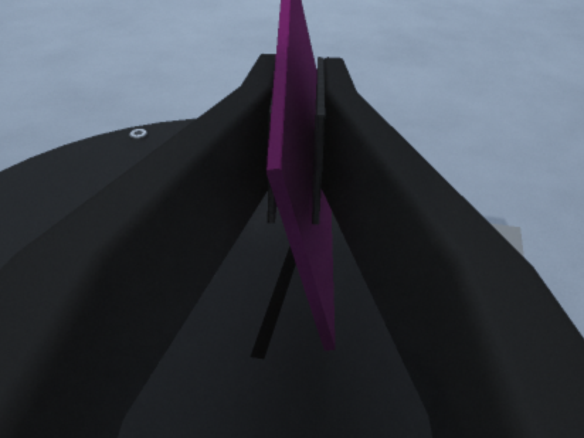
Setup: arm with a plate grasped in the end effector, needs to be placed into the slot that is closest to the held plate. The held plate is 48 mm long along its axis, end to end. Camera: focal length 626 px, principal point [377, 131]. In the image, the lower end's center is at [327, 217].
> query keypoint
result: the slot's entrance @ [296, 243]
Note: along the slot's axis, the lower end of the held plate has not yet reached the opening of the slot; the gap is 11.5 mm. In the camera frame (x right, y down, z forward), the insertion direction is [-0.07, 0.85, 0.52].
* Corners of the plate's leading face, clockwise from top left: [321, 127], [328, 126], [335, 346], [324, 347]
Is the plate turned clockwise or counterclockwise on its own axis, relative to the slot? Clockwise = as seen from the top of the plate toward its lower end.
Counterclockwise
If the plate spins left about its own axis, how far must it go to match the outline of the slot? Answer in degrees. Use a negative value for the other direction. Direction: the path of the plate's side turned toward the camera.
11.0
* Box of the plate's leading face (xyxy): [321, 126, 335, 347]
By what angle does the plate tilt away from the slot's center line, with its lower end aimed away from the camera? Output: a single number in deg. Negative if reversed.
8.6
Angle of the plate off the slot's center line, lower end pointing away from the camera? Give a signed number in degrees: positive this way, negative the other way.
8.6
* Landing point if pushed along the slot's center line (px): [325, 254]
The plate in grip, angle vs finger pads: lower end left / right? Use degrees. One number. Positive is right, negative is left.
12.7
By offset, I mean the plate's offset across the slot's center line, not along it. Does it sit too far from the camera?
No.
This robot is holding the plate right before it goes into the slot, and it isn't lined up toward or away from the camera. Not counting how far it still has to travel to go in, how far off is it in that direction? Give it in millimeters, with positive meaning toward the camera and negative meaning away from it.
+3.9 mm
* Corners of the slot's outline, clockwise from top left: [318, 165], [328, 166], [264, 358], [250, 356]
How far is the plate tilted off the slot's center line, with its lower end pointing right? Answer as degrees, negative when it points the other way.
11.4
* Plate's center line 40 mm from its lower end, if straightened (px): [332, 61]
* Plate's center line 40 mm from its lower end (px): [291, 79]
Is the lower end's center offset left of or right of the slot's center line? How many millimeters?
Right, 7.2 mm
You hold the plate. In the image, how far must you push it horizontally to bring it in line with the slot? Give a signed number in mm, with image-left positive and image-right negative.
+7.2 mm
